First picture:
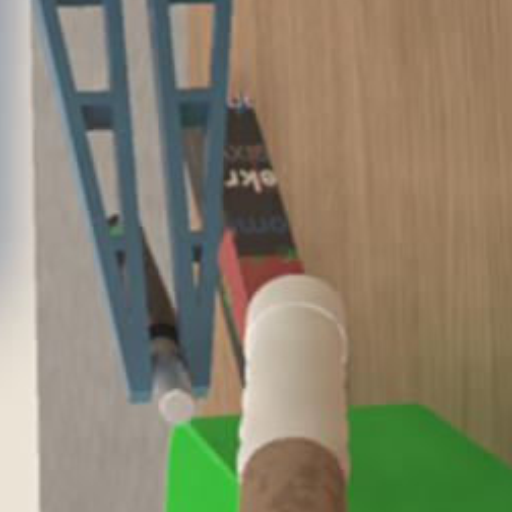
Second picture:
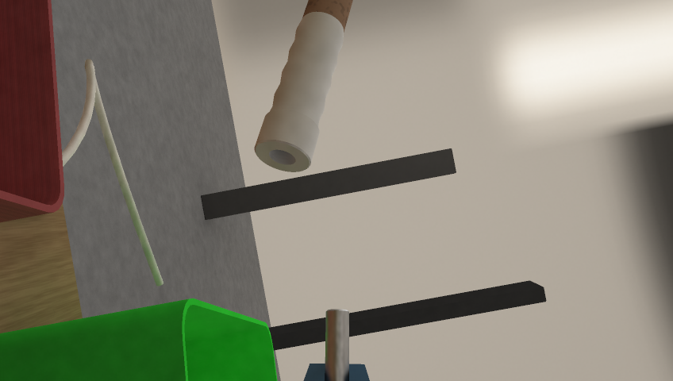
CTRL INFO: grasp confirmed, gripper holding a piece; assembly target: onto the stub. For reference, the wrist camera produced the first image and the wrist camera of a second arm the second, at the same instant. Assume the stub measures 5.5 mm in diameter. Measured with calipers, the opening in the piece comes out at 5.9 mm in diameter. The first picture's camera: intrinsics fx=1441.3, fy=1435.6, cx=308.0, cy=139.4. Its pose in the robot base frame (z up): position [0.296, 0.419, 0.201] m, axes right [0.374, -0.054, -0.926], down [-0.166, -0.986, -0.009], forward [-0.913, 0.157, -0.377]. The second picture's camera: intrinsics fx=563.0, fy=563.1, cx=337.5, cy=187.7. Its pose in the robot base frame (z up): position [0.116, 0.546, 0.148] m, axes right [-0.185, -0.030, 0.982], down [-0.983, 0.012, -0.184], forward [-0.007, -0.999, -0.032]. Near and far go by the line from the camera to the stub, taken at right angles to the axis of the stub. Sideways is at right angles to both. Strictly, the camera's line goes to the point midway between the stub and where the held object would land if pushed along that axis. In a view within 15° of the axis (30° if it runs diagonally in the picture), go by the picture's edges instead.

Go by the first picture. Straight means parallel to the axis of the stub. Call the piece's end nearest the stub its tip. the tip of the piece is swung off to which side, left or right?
right

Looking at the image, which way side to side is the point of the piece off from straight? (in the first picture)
Right

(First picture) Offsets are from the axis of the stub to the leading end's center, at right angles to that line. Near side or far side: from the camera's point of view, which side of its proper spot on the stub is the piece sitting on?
Near side

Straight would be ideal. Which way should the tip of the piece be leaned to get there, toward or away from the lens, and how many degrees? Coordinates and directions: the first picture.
Away from the lens, 4°

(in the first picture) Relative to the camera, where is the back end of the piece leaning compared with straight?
Away from the camera
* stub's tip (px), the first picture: (179, 407)
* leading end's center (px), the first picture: (296, 318)
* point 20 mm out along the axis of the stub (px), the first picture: (196, 459)
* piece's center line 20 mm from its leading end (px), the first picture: (294, 396)
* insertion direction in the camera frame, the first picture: [-0.20, -0.17, 0.96]
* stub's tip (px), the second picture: (337, 310)
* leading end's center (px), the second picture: (282, 157)
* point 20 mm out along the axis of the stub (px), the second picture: (338, 227)
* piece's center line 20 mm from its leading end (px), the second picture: (304, 84)
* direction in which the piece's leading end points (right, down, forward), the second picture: [-0.21, 0.86, -0.46]
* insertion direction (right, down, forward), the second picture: [-0.01, 0.95, -0.32]
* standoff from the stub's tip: 30 mm
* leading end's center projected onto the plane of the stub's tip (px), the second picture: (276, 297)
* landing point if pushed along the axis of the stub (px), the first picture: (257, 260)
